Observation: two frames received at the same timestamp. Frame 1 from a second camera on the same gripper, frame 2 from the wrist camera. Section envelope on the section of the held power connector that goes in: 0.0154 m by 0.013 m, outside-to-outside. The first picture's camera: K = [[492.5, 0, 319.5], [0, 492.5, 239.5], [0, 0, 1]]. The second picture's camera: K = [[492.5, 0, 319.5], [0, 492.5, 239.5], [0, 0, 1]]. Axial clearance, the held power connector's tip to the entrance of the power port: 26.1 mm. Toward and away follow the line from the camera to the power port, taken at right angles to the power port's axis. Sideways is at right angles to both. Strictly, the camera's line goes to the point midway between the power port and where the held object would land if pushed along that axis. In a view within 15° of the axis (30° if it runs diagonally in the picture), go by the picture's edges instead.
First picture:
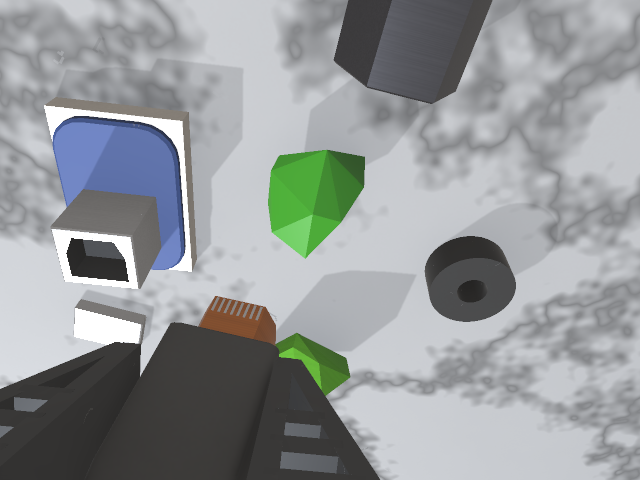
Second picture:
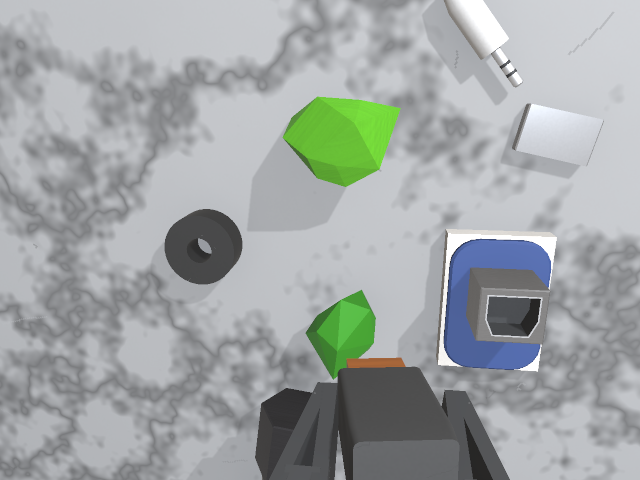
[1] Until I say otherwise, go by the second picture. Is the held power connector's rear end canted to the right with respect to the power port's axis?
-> Yes
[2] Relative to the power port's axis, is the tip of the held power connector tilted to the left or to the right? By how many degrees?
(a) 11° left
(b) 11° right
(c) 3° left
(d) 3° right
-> a
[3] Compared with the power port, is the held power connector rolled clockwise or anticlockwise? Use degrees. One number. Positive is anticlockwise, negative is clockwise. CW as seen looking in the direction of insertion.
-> 0
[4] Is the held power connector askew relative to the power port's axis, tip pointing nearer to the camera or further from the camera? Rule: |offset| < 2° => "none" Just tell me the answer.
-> Further
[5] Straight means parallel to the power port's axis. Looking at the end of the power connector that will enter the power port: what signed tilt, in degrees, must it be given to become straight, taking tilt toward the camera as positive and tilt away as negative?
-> 4°
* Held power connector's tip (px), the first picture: (241, 320)
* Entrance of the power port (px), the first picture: (96, 260)
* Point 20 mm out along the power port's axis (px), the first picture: (61, 312)
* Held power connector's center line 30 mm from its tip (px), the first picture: (183, 455)
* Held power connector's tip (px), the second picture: (373, 379)
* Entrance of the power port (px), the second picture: (512, 316)
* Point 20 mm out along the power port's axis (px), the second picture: (530, 347)
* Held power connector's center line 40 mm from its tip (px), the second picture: (403, 468)
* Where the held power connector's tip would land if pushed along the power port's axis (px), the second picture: (374, 336)
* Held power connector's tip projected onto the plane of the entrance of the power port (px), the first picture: (259, 248)
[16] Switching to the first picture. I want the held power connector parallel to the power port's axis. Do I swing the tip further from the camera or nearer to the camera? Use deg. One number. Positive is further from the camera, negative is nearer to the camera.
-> 10
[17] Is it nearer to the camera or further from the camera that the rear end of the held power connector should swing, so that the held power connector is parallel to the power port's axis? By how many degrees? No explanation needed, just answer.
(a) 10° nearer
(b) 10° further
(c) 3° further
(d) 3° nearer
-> a
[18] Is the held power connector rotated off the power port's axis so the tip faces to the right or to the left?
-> Right
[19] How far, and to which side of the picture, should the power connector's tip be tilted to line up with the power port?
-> 6° to the left
